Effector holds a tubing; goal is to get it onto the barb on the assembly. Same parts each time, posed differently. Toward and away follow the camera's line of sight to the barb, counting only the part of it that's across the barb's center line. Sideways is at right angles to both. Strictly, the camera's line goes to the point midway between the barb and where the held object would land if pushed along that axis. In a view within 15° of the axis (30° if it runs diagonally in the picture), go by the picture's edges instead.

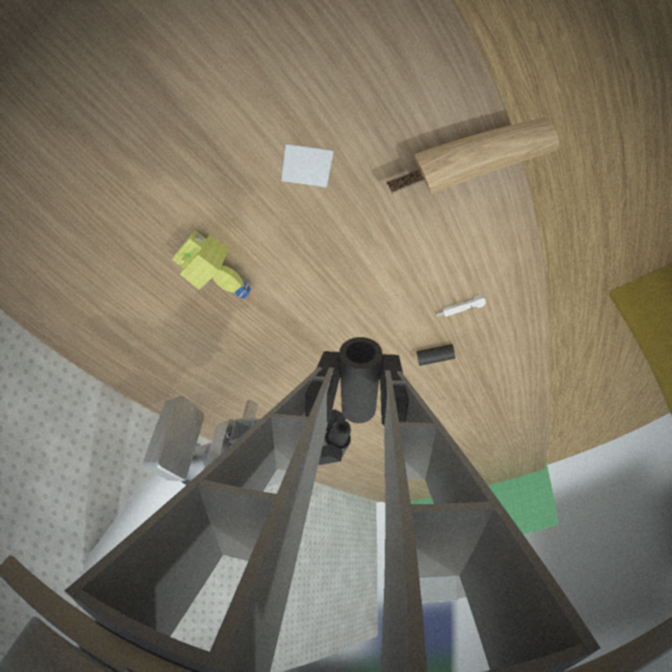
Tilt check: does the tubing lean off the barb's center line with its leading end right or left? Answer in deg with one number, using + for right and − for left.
12.5
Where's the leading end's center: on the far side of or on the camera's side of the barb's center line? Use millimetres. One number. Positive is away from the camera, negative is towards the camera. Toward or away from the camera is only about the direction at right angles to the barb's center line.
-1.6
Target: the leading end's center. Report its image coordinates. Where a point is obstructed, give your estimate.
(358, 408)

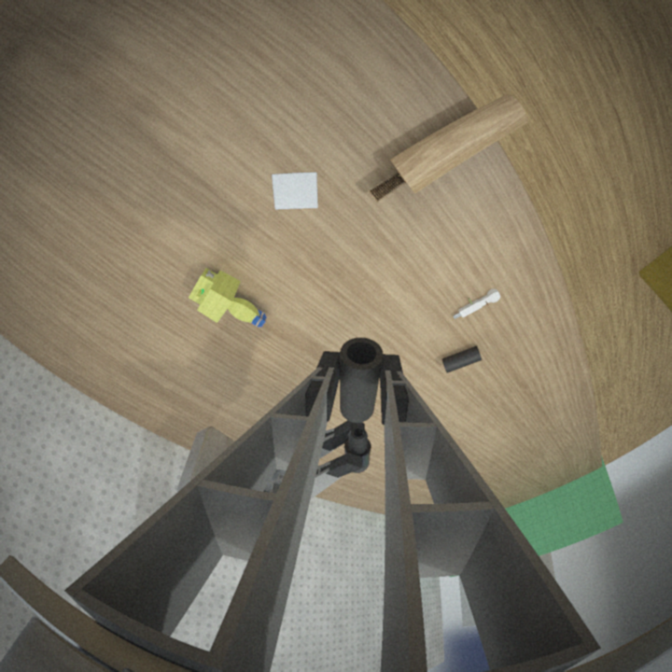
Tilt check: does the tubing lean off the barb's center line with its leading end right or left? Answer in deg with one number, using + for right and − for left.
-1.7
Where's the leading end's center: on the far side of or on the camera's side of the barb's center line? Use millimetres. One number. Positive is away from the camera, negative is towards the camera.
-1.8
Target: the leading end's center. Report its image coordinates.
(357, 408)

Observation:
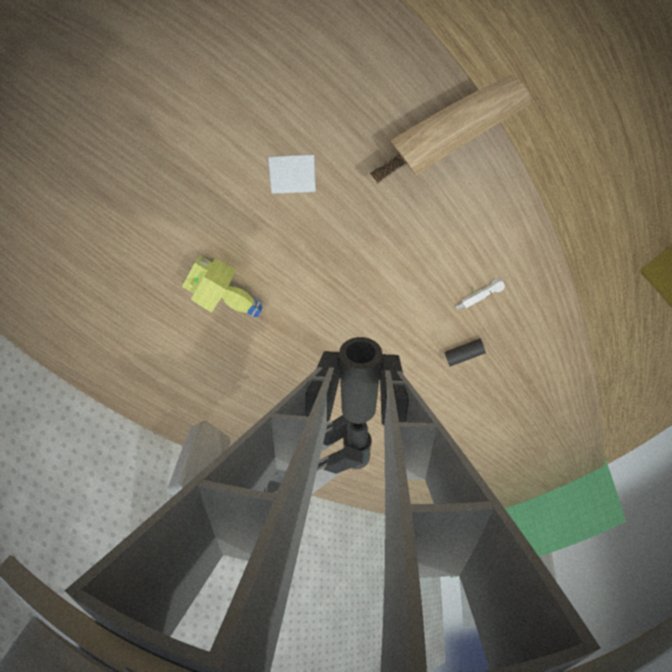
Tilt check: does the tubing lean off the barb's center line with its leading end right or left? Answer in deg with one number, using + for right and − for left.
0.0
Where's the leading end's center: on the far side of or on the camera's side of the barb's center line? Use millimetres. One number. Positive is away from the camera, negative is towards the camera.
0.0
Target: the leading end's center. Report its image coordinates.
(358, 408)

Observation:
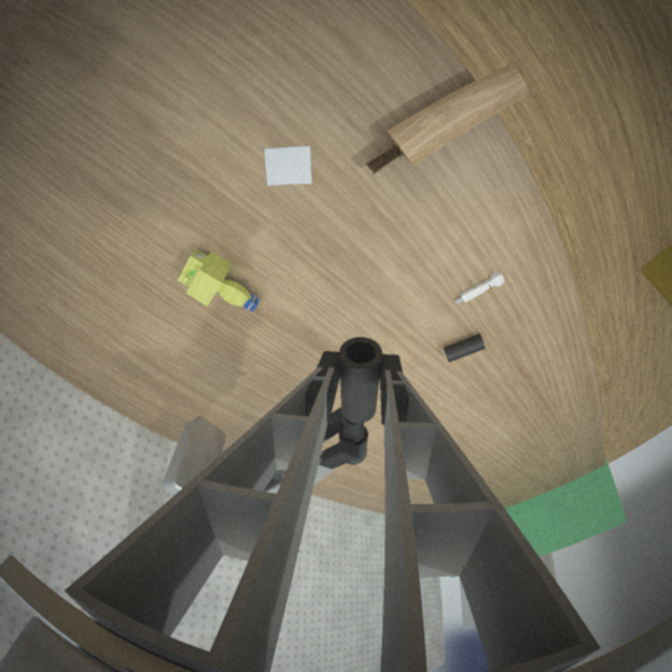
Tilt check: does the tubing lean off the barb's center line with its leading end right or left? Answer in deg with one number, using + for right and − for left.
0.0
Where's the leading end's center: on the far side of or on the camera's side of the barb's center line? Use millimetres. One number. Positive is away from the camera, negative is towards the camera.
-0.5
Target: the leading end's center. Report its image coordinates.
(358, 408)

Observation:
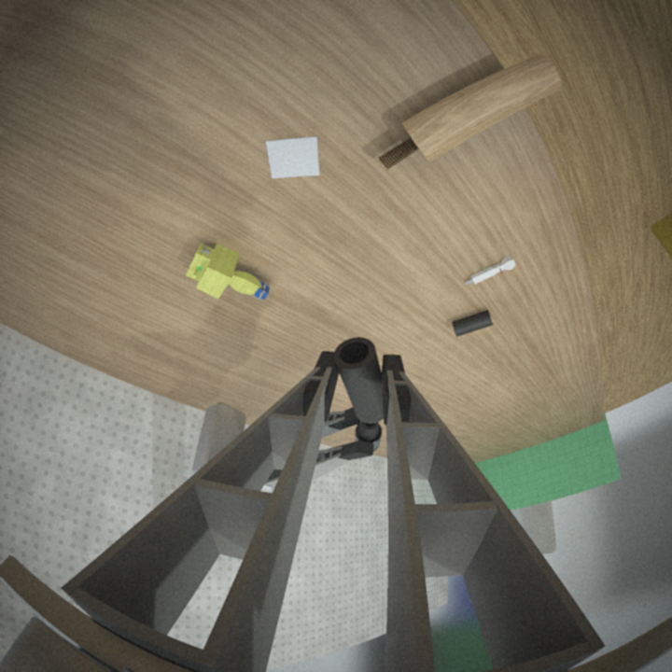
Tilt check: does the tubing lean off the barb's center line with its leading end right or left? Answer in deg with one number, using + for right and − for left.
13.2
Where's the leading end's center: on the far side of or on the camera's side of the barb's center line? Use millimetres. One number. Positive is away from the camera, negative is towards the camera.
-1.6
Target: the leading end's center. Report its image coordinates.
(372, 408)

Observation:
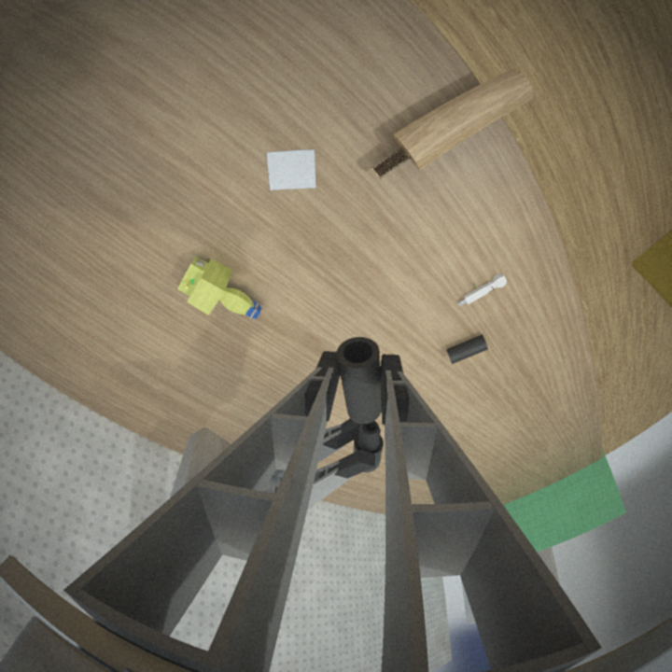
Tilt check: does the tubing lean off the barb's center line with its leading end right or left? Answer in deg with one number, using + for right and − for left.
5.4
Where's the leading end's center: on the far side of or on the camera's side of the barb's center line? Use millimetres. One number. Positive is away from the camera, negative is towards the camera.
3.3
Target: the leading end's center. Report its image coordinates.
(364, 409)

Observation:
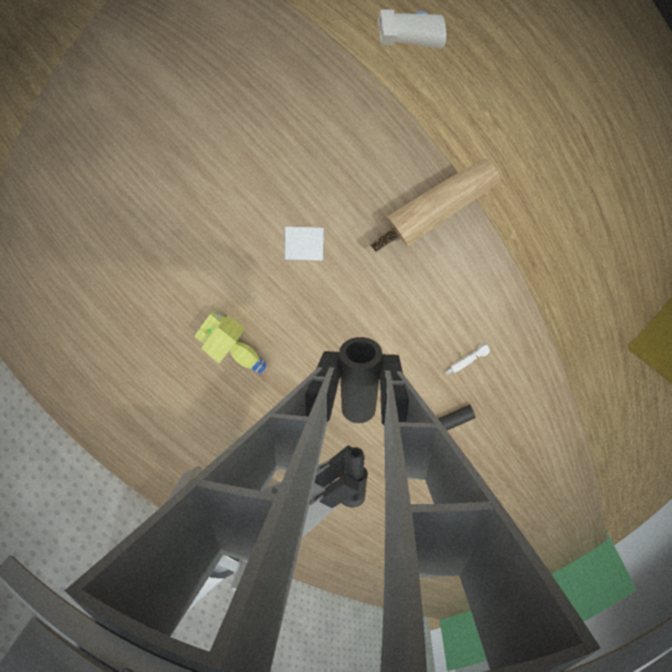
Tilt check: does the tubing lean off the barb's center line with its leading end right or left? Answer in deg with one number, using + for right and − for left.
0.8
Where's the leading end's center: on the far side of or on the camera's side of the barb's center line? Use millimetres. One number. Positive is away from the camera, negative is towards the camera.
-1.5
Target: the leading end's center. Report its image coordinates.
(358, 408)

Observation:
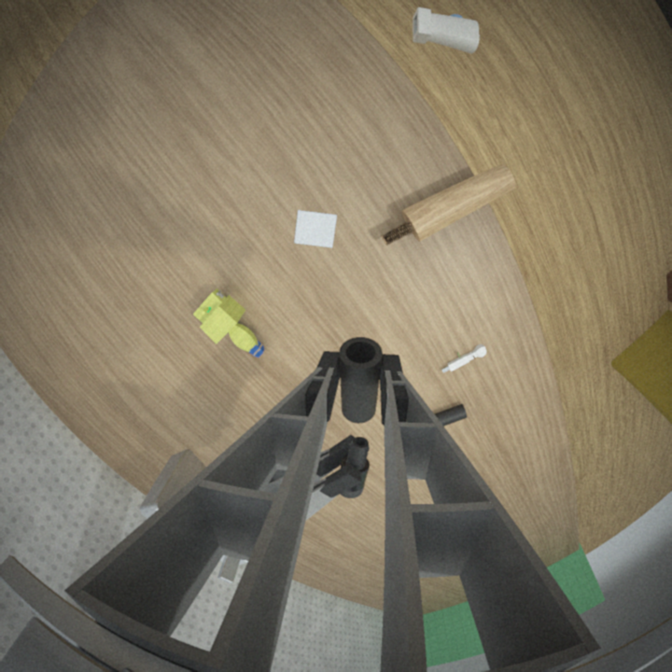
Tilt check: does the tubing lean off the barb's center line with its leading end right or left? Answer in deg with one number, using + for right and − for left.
4.3
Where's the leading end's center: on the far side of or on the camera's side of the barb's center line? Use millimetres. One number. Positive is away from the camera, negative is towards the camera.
-4.2
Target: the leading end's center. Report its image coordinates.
(358, 408)
